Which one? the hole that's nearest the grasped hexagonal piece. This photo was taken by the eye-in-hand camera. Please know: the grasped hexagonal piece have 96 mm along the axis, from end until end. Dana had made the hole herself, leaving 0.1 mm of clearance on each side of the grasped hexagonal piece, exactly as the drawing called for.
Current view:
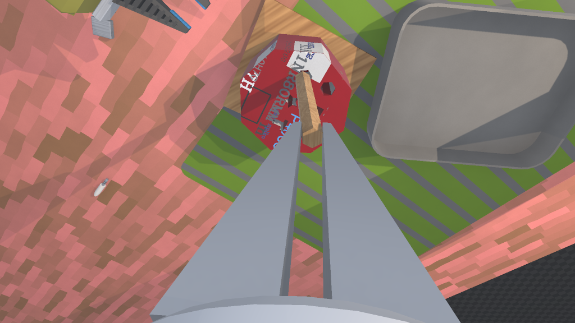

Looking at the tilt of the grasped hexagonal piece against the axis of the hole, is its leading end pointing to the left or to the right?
left

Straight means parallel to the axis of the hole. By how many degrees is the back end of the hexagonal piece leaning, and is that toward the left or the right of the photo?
3.6°, toward the right.

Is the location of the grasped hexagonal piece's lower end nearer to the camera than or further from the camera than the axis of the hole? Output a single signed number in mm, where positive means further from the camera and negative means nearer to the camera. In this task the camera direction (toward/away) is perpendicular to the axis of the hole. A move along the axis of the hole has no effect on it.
-0.8
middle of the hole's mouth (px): (304, 77)
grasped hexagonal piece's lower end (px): (302, 78)
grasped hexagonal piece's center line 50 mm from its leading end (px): (306, 104)
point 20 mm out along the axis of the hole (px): (304, 85)
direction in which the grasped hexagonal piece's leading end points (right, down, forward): [-0.04, -0.57, 0.82]

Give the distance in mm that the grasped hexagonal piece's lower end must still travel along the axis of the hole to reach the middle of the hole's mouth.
Hard to tell at this size: probably 0 to 16 mm. A closer look would settle it.
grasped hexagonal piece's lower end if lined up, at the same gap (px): (304, 79)
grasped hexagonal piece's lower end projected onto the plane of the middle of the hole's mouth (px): (302, 76)
